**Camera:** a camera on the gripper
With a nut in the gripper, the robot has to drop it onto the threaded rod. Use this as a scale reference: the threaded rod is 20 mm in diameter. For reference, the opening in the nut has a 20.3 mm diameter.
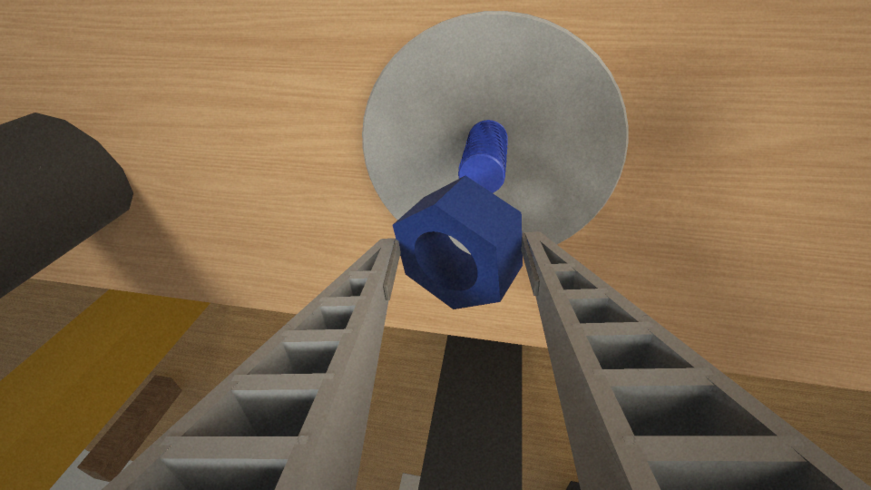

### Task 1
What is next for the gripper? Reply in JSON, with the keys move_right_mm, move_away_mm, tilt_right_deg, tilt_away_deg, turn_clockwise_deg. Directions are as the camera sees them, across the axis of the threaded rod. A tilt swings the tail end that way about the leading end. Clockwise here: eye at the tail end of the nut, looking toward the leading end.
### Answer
{"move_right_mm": -0.3, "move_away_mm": 6.8, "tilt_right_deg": 21, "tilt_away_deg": -3, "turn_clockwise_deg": 0}
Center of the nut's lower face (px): [472, 229]
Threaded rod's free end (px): [481, 176]
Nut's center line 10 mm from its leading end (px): [456, 248]
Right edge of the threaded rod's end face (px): [502, 179]
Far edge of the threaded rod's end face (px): [477, 194]
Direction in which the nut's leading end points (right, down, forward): [0.52, -0.56, 0.65]
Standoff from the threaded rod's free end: 4.64 cm
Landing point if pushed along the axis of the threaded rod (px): [484, 161]
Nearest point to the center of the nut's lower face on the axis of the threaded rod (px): [468, 246]
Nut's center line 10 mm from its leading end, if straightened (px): [468, 250]
